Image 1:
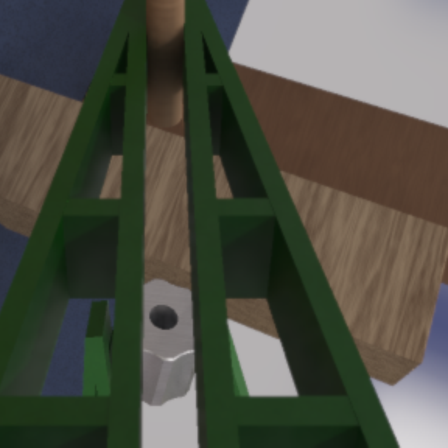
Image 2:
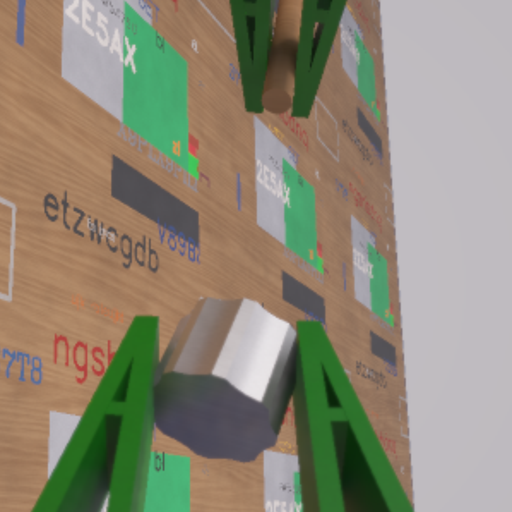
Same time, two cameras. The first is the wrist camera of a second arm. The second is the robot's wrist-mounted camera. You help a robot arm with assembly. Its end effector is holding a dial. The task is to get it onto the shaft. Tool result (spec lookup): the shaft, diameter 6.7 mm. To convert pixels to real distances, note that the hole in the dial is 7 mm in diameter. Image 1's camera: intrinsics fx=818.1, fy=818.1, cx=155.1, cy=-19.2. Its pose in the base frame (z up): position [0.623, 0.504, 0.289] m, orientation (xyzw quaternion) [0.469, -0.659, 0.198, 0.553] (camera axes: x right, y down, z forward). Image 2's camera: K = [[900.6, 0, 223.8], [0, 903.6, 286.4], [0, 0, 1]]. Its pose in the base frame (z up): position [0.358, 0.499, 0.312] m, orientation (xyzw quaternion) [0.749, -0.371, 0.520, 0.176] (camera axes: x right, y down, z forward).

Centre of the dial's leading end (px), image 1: [163, 317]
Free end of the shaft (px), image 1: [164, 115]
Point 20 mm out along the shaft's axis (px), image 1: [163, 191]
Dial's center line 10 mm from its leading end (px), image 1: [156, 344]
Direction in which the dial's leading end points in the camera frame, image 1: [0.18, -0.86, -0.48]
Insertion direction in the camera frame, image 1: [0.00, -0.85, -0.53]
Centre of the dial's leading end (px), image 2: [241, 342]
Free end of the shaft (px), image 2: [276, 101]
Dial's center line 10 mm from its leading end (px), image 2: [223, 385]
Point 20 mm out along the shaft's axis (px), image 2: [267, 160]
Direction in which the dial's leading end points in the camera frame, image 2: [0.31, -0.67, 0.68]
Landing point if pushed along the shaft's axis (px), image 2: [276, 114]
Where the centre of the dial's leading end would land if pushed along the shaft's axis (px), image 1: [165, 103]

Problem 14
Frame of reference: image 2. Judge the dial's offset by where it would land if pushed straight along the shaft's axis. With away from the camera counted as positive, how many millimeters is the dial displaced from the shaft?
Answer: 3.4 mm

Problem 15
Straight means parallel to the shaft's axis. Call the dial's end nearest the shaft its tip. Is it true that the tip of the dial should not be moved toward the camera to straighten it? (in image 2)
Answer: No

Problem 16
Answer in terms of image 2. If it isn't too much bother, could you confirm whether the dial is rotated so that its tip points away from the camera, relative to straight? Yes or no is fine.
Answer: Yes

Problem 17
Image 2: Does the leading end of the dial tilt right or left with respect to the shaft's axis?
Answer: Right

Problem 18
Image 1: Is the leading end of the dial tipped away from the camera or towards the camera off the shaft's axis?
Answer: Away
